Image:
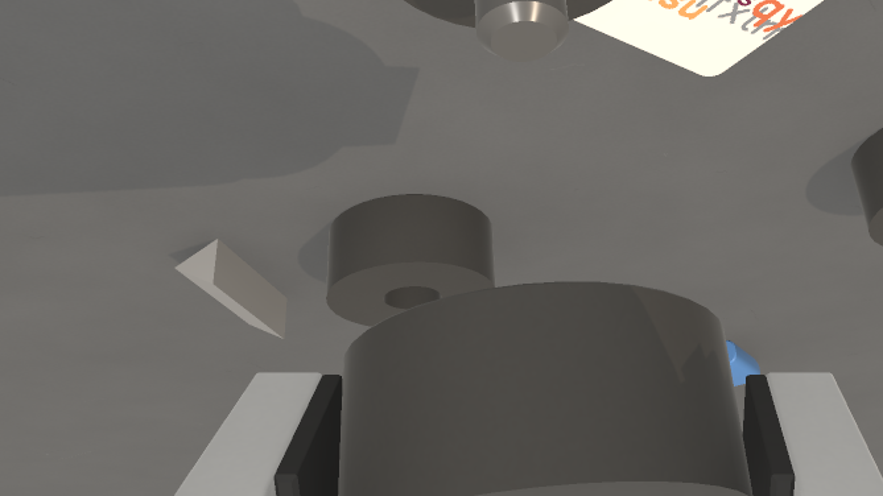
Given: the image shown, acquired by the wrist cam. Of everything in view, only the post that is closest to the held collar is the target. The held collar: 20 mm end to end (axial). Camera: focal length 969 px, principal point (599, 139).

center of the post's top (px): (523, 41)
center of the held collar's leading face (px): (537, 356)
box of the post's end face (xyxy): [490, 20, 556, 61]
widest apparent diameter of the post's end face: 66 px
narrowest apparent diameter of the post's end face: 41 px
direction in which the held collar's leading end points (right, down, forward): [-0.10, -0.85, 0.52]
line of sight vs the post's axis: 52.1°
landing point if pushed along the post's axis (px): (514, 64)
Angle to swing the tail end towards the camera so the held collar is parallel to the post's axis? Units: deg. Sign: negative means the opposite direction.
0.7
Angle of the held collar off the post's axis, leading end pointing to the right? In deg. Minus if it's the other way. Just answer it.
0.5
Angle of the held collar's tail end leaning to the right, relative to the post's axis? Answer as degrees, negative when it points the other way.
-0.5
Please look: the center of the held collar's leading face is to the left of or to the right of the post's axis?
left
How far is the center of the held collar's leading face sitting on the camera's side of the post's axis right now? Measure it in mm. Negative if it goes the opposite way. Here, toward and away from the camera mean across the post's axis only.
-5
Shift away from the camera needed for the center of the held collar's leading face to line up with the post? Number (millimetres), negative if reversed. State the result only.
-5
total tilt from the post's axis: 0.9°
